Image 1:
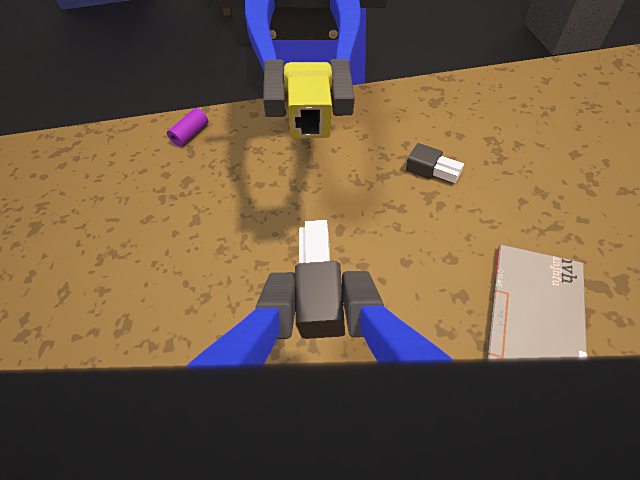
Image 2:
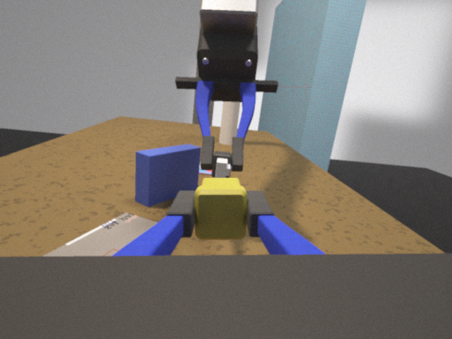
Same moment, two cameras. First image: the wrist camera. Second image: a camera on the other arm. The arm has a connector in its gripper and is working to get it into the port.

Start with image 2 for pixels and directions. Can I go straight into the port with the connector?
No. Twist the connector 6° clockwise, as seen from its back end. Then guide it straight in.
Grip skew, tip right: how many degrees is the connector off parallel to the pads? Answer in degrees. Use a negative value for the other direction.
1
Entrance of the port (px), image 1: [310, 122]
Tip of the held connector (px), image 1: [317, 230]
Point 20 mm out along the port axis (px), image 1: [313, 161]
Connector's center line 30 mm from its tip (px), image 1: [321, 322]
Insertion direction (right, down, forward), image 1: [-0.07, -0.86, 0.50]
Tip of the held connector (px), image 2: [221, 171]
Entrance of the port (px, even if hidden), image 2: [220, 195]
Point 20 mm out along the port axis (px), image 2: [220, 183]
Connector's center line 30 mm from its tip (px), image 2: [221, 162]
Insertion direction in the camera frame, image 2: [0.04, 0.21, -0.98]
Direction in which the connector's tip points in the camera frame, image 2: [0.02, 0.20, -0.98]
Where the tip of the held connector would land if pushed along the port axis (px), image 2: [221, 195]
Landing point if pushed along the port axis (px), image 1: [310, 121]
